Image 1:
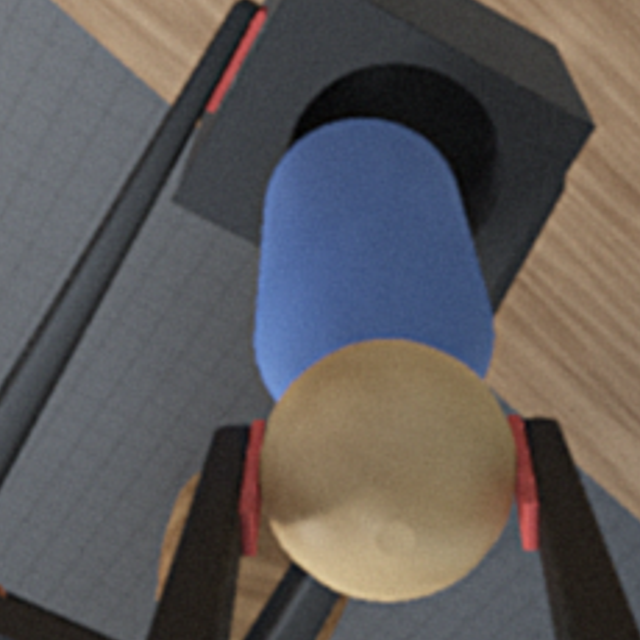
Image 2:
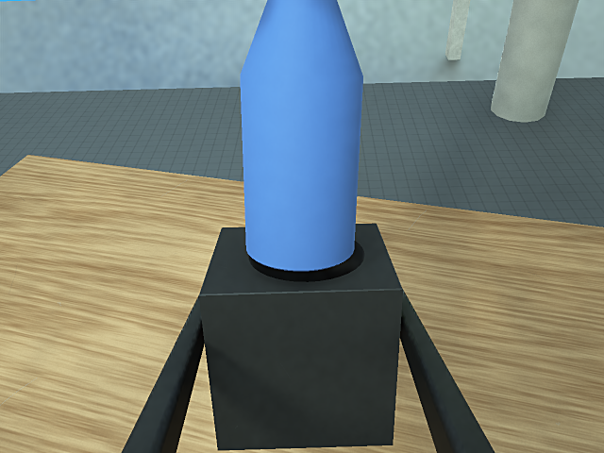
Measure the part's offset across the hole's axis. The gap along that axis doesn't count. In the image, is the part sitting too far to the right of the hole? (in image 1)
No

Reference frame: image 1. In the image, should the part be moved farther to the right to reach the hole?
Yes

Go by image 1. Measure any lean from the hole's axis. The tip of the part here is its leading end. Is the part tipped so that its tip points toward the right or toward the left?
Its tip points toward the left.

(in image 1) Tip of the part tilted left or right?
Left

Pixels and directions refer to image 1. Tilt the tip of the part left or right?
Right

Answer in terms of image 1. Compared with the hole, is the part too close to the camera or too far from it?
Too far

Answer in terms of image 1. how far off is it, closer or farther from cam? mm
farther, 4.5 mm
